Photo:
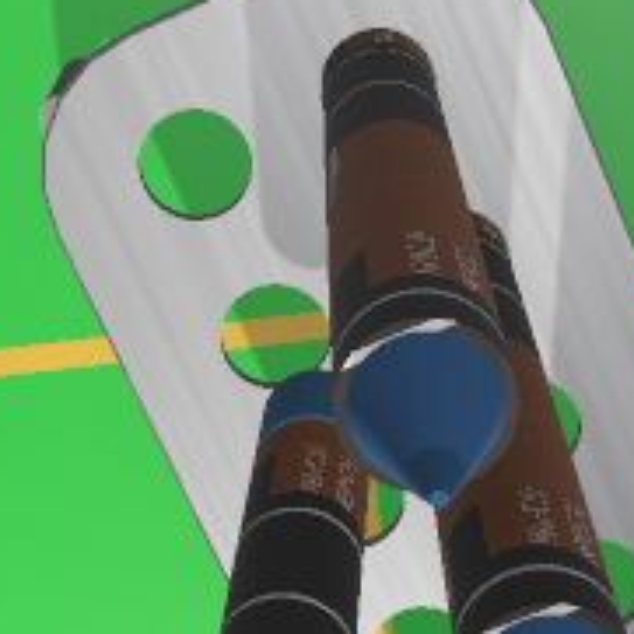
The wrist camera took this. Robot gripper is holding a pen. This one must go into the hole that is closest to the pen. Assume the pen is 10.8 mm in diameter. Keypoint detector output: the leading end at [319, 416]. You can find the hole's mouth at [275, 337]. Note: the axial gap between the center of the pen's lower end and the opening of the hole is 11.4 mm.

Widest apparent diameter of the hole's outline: 111 px
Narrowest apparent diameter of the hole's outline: 105 px
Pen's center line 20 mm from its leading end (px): [306, 508]
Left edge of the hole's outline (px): [220, 336]
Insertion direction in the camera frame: [0.03, -0.35, 0.93]
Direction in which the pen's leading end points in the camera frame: [0.10, -0.42, 0.90]
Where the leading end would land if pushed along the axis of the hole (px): [318, 377]
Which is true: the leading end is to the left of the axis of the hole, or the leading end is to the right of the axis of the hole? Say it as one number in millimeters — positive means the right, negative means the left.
4
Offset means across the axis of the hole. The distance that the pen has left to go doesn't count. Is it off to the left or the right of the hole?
right
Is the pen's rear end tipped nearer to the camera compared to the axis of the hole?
No
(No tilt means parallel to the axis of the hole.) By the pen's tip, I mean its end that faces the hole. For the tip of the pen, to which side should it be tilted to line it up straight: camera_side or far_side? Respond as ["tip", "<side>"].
["tip", "far_side"]
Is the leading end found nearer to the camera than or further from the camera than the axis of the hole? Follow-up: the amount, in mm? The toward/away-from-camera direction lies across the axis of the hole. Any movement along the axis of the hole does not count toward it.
4 mm further
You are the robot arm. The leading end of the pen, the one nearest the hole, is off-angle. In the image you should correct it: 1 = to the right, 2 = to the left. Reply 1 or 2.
2
